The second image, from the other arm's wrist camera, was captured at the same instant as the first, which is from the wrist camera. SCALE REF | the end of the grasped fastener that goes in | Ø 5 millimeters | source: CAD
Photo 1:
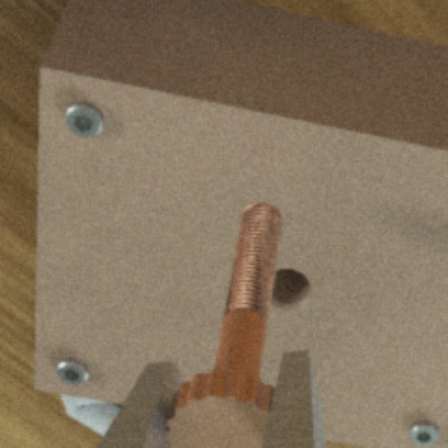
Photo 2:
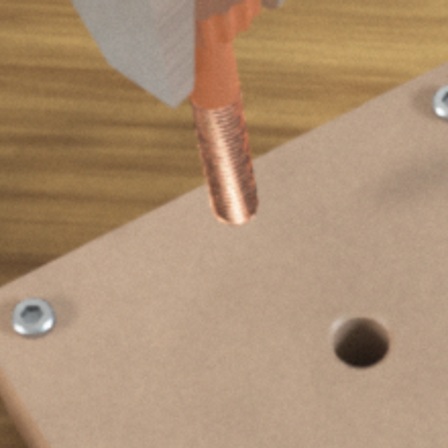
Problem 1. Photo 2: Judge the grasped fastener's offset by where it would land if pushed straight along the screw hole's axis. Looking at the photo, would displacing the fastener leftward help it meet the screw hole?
No
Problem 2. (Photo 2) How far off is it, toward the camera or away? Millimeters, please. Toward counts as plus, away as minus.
-13.0 mm
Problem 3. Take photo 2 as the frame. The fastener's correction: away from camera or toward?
Toward the camera.
